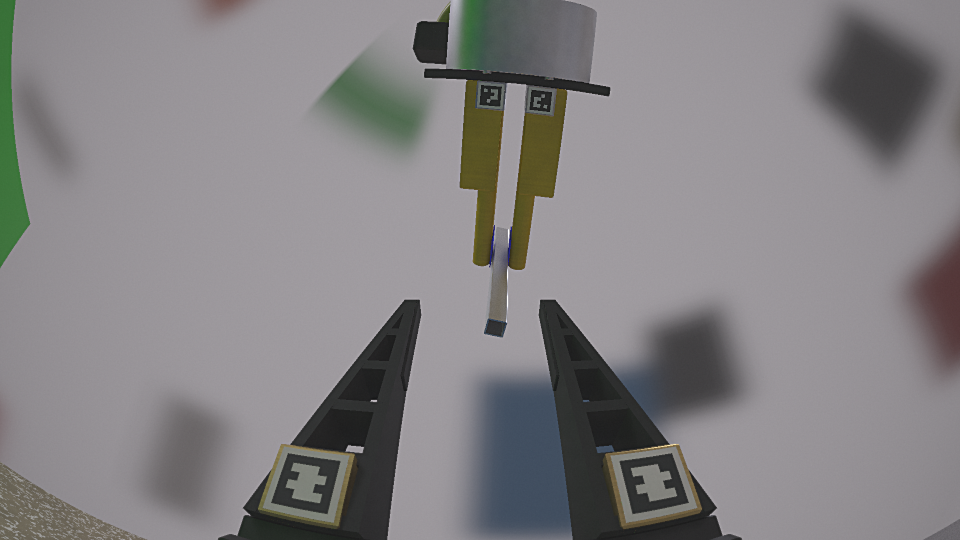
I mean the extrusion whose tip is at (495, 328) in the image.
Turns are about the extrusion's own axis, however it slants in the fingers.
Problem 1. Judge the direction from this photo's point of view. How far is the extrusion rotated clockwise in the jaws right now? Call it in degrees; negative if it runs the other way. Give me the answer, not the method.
7.8
